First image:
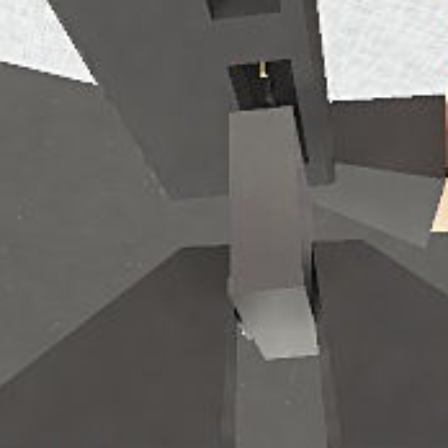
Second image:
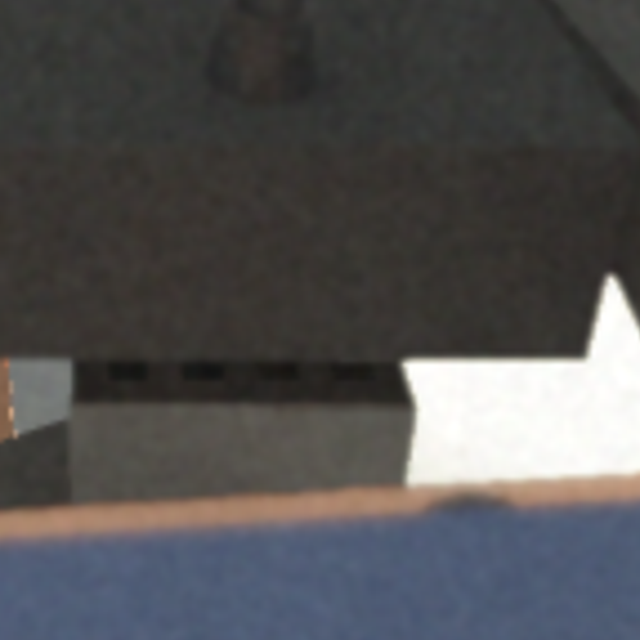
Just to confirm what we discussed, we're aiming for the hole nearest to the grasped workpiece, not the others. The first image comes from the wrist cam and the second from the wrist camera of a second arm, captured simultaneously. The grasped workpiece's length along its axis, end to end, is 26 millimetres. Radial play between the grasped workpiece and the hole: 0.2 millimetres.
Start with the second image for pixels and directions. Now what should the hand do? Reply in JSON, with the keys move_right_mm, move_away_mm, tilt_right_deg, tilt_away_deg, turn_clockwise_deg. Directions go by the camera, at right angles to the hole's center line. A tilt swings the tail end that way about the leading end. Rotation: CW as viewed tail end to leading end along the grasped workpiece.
{"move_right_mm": 0.0, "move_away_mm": 0.0, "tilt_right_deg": 0, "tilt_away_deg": 0, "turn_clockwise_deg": 0}
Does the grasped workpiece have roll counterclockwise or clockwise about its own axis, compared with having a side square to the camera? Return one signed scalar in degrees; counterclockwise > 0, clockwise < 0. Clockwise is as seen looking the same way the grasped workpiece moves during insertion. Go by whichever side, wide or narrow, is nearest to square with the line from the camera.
-9.7
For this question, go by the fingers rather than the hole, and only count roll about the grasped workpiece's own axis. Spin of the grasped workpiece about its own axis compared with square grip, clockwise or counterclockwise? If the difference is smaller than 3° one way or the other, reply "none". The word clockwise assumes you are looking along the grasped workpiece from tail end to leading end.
counterclockwise
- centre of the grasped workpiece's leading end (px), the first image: [274, 161]
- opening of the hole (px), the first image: [272, 120]
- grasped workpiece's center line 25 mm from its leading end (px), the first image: [281, 318]
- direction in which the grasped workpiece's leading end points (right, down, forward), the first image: [-0.06, -0.90, 0.43]
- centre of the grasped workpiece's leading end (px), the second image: [239, 364]
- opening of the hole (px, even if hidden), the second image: [244, 291]
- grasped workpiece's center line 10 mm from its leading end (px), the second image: [232, 453]
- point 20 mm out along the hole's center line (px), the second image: [230, 473]
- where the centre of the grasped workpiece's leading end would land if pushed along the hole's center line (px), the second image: [244, 291]
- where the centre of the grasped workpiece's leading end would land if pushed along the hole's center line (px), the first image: [272, 120]
